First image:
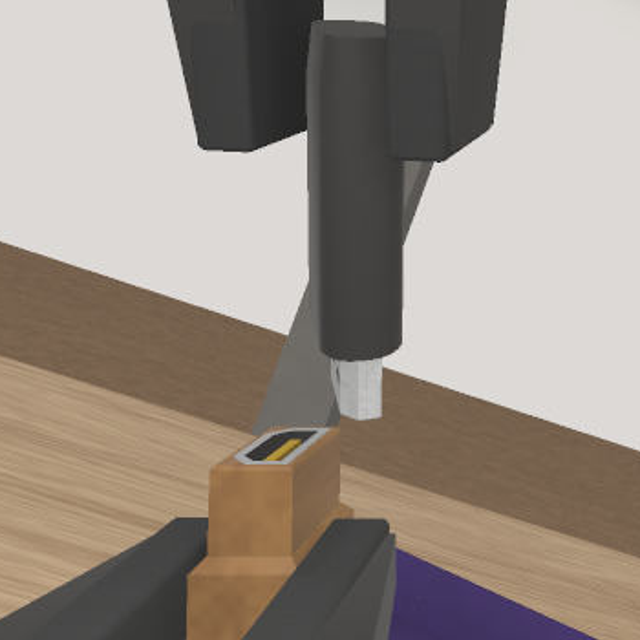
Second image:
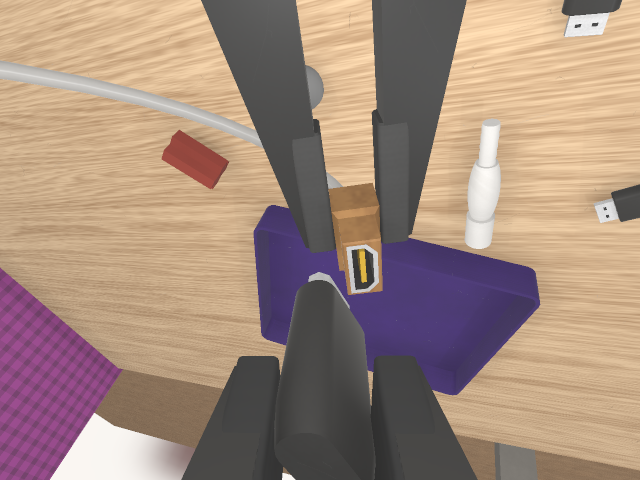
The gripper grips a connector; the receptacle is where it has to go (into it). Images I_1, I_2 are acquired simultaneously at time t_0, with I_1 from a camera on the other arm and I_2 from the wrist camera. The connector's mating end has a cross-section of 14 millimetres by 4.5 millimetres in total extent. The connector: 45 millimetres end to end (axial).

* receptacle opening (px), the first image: (280, 444)
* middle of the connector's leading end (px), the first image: (353, 393)
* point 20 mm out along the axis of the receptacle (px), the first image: (284, 282)
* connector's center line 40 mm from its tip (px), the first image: (354, 76)
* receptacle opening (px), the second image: (363, 269)
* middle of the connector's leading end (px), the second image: (331, 293)
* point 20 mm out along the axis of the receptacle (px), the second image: (376, 335)
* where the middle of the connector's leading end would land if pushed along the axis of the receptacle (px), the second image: (329, 275)
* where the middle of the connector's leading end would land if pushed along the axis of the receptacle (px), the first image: (353, 443)

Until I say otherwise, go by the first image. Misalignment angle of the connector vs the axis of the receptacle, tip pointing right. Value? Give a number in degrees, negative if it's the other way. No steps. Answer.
1.4

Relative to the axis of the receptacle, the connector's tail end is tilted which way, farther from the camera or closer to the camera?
closer

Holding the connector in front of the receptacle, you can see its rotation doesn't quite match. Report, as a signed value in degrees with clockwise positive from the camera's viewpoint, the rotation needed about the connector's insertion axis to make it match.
+22.8 degrees

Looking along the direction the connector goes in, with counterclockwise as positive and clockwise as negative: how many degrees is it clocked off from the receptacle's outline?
22.8°

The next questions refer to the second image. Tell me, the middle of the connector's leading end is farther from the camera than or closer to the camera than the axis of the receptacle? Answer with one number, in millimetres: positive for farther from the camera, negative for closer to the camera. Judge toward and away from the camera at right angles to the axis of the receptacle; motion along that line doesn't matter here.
0.5
